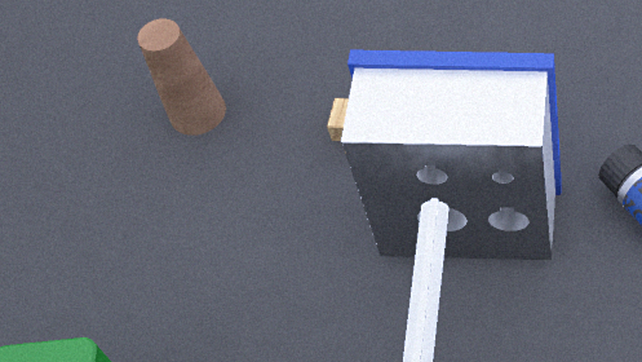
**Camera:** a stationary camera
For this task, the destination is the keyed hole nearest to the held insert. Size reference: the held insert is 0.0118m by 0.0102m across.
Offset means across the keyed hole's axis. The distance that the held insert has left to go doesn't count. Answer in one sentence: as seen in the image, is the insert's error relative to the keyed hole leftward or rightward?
Its error is rightward.
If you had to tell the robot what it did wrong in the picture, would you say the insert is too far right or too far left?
I'd say it's too far right.
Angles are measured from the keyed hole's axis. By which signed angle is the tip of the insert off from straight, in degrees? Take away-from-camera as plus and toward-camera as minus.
-2°
